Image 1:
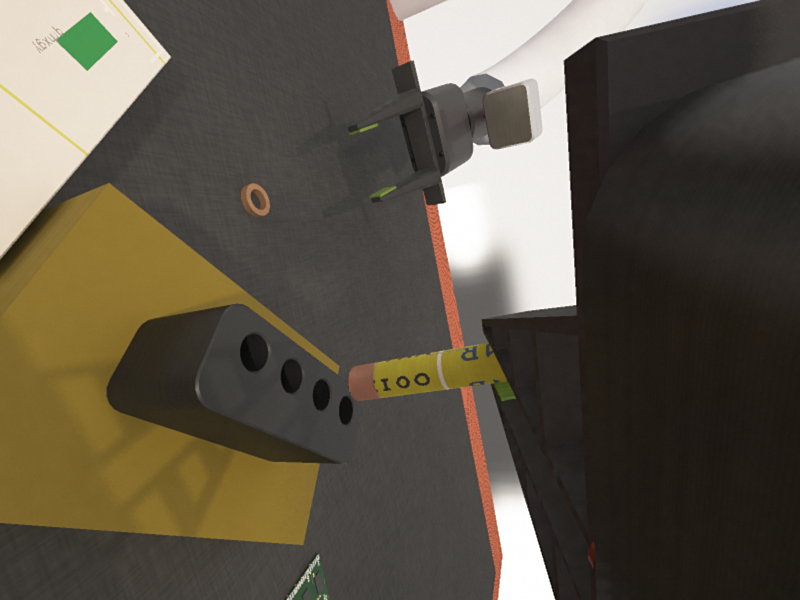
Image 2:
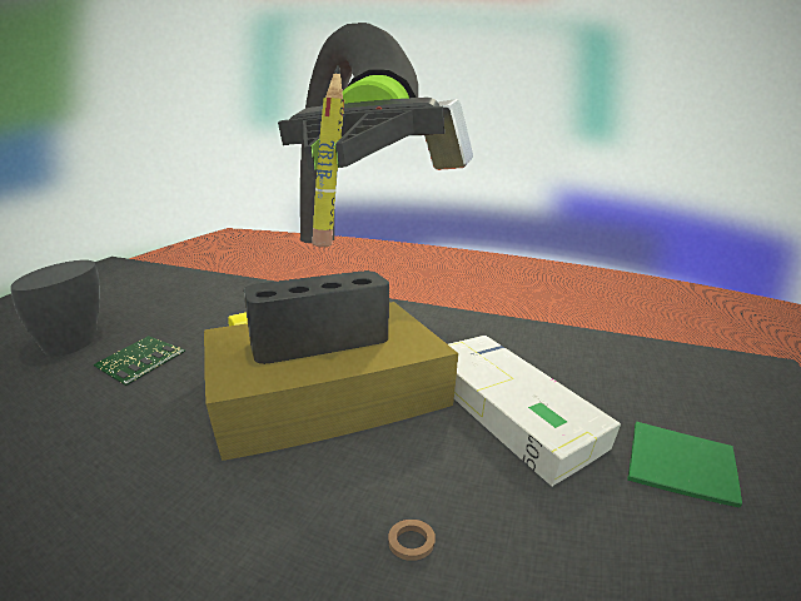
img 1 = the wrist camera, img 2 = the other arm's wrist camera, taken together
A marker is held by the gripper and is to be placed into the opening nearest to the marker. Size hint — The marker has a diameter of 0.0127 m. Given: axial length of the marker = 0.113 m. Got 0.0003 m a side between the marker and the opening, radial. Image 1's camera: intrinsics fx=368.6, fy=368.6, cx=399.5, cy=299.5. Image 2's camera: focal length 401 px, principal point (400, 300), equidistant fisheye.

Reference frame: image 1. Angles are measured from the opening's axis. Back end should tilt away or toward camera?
away
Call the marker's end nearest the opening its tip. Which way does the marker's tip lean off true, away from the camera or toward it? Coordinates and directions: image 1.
Away
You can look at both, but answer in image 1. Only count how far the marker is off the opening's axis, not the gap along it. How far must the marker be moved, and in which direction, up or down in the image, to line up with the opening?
4.5 mm up
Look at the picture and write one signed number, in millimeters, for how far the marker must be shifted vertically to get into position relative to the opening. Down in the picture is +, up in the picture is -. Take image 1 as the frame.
-4.5 mm
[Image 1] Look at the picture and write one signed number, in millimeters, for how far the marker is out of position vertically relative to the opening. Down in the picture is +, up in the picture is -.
+4.5 mm
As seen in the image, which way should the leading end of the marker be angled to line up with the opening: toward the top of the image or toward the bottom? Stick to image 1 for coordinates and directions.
top
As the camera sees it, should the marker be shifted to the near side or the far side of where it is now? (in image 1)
the near side
